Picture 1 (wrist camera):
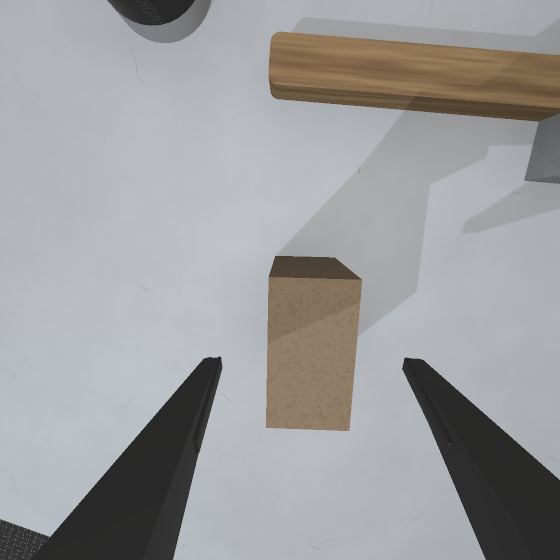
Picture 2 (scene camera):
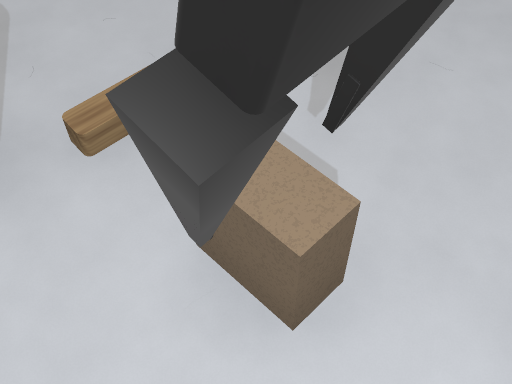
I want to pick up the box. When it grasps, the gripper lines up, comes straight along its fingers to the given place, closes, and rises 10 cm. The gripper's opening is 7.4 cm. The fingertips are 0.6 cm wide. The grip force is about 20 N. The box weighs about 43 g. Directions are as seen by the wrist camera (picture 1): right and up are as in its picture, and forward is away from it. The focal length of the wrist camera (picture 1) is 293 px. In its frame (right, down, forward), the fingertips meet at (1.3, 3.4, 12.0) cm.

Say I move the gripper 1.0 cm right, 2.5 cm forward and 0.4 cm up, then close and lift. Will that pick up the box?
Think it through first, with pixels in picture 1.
Open fingertips: (251, 339) and (401, 339)
Their height above the table: 4.4 cm
Way in: clear.
The fingers overlap it by 2.5 cm from their tips.
Width at the pads: 3.6 cm
Once gripped, the pads press on it head-on.
Weight: about 43 g
Center of mass: (306, 328)
The pads can hold that.
Answer: Yes

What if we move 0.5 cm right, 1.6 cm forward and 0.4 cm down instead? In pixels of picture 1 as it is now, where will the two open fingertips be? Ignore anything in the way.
(239, 361) and (399, 362)

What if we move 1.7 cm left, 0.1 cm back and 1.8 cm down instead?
(179, 406) and (361, 408)
